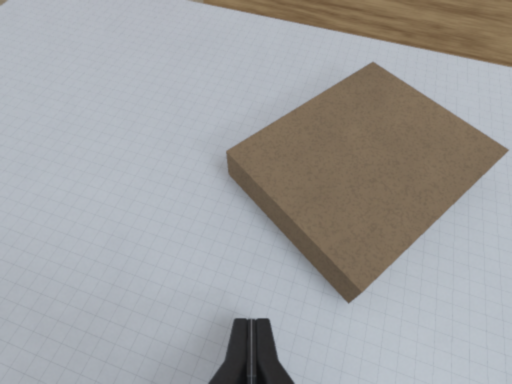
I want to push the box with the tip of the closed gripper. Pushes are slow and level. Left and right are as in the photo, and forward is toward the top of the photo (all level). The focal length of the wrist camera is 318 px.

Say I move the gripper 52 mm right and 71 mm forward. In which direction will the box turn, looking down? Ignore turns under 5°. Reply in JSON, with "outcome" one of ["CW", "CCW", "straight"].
{"outcome": "straight"}
